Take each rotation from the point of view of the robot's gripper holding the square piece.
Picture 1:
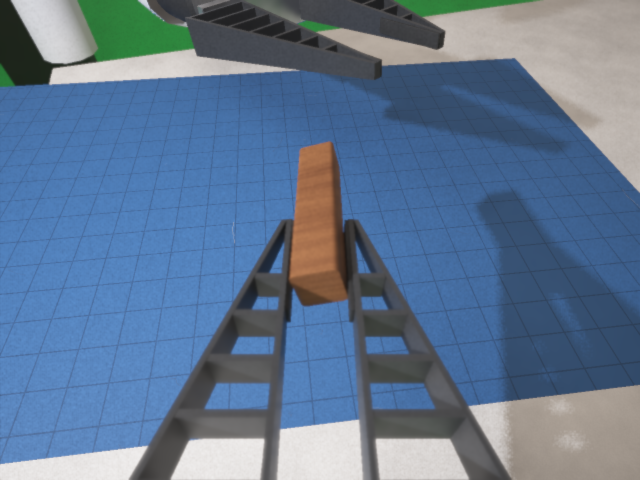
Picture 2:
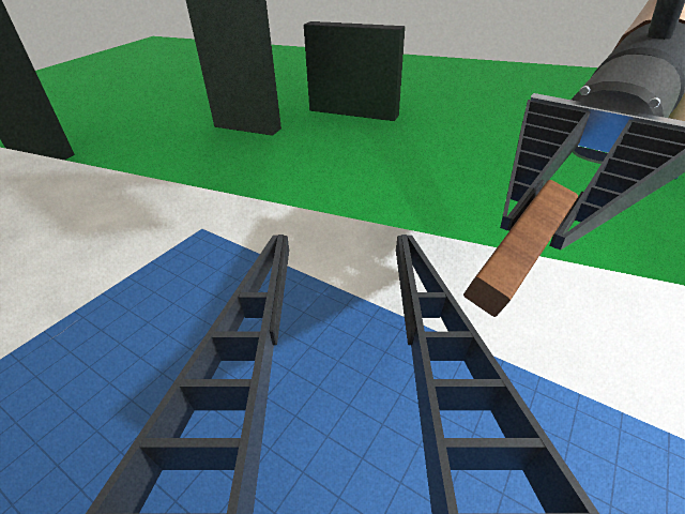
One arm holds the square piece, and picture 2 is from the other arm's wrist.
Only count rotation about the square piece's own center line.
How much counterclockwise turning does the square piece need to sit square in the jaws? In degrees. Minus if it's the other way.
-15
